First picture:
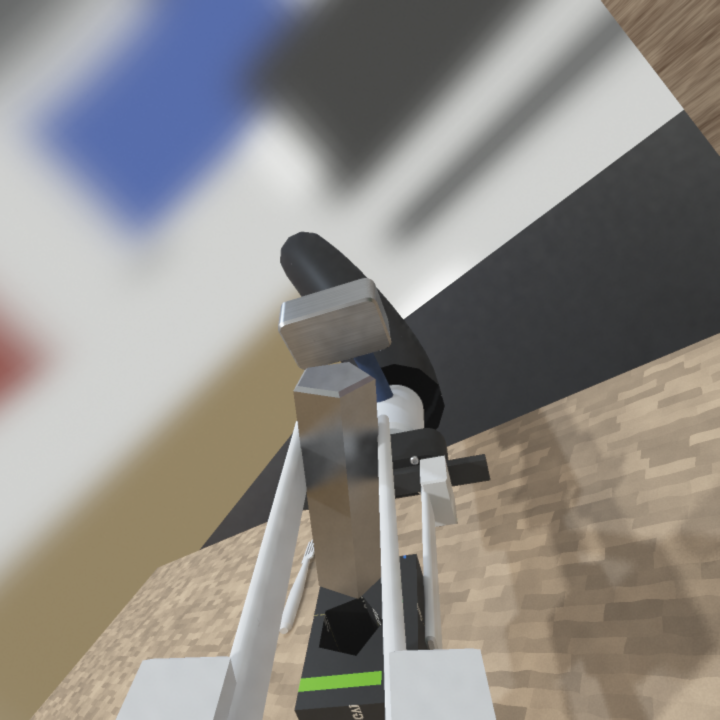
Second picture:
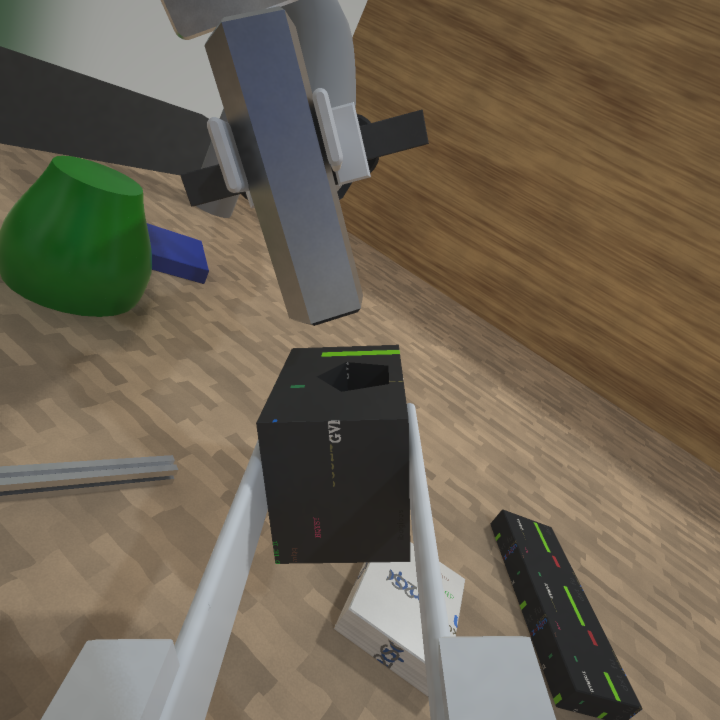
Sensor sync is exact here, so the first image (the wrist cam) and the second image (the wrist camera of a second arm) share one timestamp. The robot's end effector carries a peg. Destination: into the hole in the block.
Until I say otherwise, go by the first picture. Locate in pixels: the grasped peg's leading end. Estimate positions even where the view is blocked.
x=351, y=572

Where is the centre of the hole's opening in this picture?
x=349, y=625

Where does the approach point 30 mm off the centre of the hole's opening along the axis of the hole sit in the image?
x=325, y=562

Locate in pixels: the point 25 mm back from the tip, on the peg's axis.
x=345, y=514

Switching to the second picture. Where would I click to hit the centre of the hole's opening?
x=356, y=375

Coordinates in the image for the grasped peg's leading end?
x=330, y=312

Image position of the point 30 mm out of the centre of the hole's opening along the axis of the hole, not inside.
x=351, y=281

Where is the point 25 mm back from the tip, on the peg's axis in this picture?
x=306, y=228

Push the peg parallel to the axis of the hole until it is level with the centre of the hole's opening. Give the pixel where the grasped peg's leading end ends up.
x=334, y=379

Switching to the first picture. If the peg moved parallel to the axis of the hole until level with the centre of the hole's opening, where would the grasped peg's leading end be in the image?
x=367, y=617

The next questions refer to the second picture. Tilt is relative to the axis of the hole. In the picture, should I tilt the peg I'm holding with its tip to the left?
Yes

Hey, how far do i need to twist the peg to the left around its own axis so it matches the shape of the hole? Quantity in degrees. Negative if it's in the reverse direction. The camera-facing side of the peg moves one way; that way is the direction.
-1

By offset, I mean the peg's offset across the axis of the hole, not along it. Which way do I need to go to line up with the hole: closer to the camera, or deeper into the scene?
Deeper into the scene.

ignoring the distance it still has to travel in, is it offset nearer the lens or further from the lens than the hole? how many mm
nearer the lens, 2.0 mm

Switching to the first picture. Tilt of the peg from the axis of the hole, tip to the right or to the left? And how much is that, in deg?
11 degrees left

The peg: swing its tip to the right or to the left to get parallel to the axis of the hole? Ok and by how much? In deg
11 degrees right

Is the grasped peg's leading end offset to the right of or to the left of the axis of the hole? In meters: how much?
0.0071 m right
